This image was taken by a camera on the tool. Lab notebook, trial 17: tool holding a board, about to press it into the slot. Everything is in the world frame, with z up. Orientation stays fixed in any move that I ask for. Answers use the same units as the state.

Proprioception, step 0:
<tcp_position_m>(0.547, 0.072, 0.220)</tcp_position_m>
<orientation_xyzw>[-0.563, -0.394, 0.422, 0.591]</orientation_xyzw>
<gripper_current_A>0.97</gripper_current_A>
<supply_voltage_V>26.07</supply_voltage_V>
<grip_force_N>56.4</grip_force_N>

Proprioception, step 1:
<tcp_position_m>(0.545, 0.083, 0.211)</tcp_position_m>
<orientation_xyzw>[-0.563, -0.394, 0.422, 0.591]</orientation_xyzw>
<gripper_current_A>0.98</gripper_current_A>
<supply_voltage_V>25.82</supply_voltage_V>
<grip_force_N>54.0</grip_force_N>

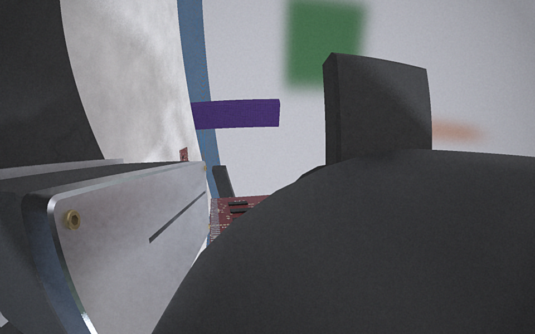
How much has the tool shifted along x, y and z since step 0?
(-0.002, 0.011, -0.009)

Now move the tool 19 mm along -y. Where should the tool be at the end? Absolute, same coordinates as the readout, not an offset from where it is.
(0.545, 0.064, 0.211)
